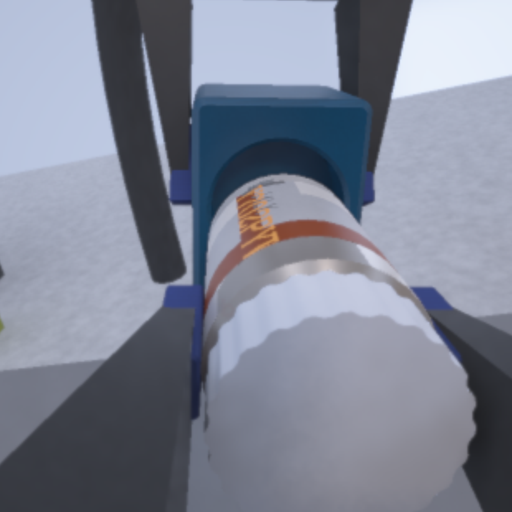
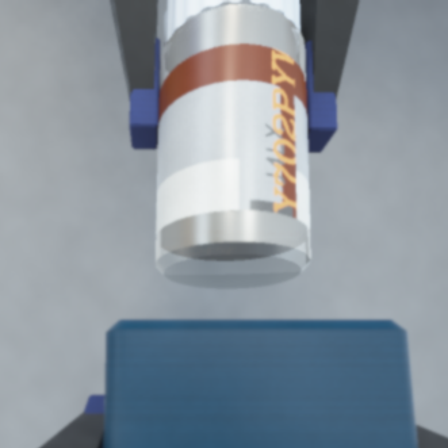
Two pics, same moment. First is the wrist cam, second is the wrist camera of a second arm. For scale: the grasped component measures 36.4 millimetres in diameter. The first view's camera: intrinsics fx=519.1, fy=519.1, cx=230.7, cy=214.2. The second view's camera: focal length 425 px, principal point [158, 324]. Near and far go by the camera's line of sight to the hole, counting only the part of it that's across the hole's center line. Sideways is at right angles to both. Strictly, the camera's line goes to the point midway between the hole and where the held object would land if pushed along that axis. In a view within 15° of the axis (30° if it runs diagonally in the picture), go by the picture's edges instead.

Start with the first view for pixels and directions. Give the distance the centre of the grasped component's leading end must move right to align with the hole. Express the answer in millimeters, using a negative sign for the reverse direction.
2.8

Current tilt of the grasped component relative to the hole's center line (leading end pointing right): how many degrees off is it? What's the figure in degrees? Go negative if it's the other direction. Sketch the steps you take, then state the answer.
Leading end at [280, 242]
50 mm back along its center line: [314, 350]
If it were straight, that would be at [320, 355]
The difference has a component of 4.0 px left
At about 6.17 px/mm, that's 4.0 / 6.17 = 0.6 mm
Its back end leans asin(0.6 / 50) = 1° that way, so its leading end points right
So: 1

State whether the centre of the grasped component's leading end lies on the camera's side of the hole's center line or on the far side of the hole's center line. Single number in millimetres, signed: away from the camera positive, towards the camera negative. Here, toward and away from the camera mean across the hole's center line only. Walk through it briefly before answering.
The first view: leading end at [280, 242], hole at [278, 209]
The second view: leading end at [230, 274], hole at [228, 339]
Let g be the gap along the axis, d the offset away from the first view's camera, and s the offset to the right in the first view
s ≈ -2.8 mm
In the first view it looks 7.9 mm out along the axis: 0.33 g + 0.94 d + 0.03 s = 7.9
In the second view it looks 15.8 mm out along the axis: 0.99 g - 0.1 d + 0.06 s = 15.8
Solving: g = 16.4 mm, d = 2.7 mm
So: 2.7

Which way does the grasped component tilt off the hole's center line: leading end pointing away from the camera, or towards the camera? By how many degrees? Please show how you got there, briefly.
If it were straight, the grasped component would be seen about 23° from end-on
It's seen about 22° from end-on
Its back end leans 23 - 22 = 1° towards the camera, so its leading end points away from the camera
So: Away, 1 degree
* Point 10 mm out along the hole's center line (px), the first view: [283, 220]
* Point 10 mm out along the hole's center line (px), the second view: [227, 296]
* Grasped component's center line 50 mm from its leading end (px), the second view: [230, 84]
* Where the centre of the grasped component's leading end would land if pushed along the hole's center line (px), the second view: [232, 341]
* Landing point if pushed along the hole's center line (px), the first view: [272, 221]
